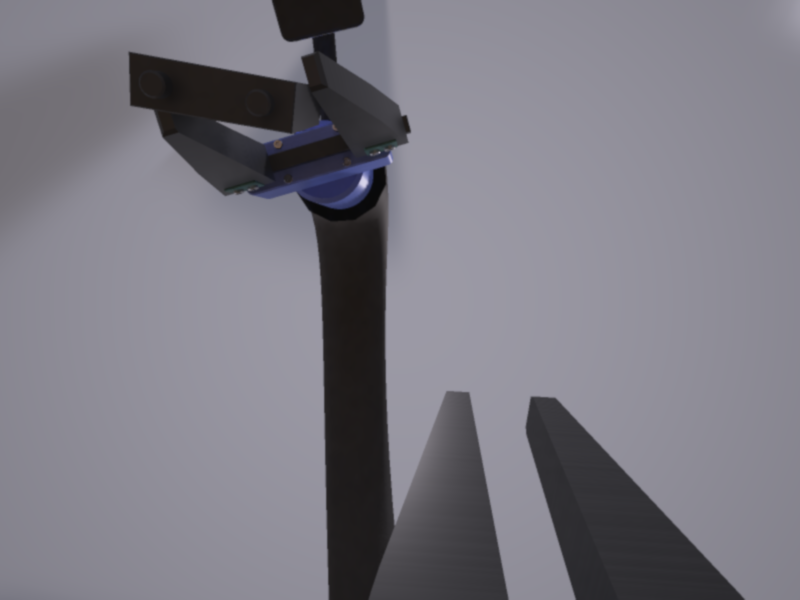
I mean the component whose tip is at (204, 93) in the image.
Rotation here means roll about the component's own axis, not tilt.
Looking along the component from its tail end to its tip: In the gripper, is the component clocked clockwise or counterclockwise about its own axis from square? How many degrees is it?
counterclockwise, 25 deg

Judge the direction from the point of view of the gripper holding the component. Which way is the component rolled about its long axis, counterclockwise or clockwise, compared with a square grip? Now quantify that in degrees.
counterclockwise, 25 deg
